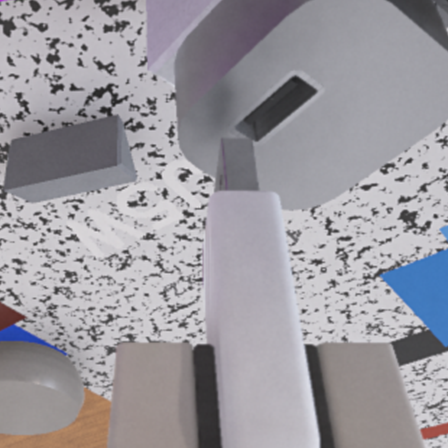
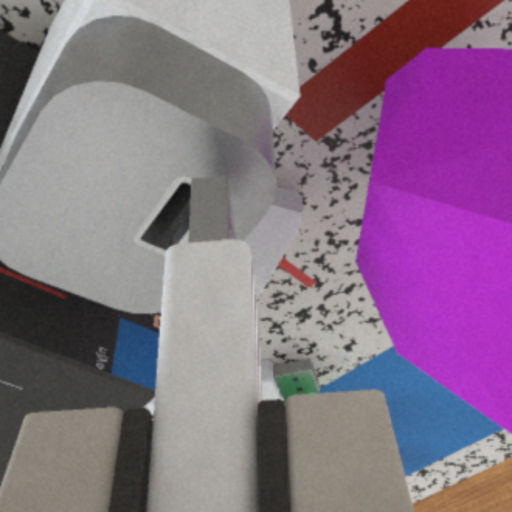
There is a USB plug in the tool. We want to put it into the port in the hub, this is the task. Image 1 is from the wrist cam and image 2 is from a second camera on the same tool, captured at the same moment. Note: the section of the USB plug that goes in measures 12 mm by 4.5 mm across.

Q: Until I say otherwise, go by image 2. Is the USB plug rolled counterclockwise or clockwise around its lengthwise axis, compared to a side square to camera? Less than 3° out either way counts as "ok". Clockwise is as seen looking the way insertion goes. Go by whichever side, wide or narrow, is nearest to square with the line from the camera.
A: Counterclockwise

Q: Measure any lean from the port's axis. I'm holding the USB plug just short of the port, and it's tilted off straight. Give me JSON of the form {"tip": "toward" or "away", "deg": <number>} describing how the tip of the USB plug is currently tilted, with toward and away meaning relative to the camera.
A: {"tip": "toward", "deg": 3}

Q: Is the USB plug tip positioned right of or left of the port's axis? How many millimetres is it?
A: Right, 5.0 mm

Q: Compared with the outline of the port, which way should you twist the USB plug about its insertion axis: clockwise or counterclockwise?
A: Twist it clockwise.

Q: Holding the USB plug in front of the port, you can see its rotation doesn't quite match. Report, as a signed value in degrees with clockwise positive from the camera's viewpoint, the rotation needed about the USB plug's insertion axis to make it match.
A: +37 degrees

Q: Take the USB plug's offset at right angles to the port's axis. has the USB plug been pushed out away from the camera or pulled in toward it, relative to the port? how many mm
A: pulled in toward the camera, 7.0 mm

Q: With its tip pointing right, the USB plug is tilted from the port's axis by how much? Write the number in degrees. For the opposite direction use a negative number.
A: -1

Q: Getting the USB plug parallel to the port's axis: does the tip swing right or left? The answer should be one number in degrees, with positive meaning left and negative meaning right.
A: -1

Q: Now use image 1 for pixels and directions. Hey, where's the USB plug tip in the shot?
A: [231, 167]

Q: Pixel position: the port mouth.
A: [274, 109]

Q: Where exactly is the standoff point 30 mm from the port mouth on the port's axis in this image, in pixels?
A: [304, 276]

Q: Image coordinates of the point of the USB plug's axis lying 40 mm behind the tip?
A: [258, 412]

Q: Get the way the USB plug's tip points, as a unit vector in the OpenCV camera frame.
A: [0.02, -0.77, 0.64]

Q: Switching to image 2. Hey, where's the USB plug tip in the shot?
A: [214, 210]

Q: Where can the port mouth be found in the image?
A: [176, 217]

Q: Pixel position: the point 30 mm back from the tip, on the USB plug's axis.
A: [212, 425]

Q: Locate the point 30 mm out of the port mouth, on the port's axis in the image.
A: [158, 405]

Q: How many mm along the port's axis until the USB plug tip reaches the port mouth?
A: 5.9 mm

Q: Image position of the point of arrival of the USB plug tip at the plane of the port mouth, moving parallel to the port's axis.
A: [216, 181]

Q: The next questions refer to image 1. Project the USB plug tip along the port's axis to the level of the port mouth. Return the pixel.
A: [228, 140]
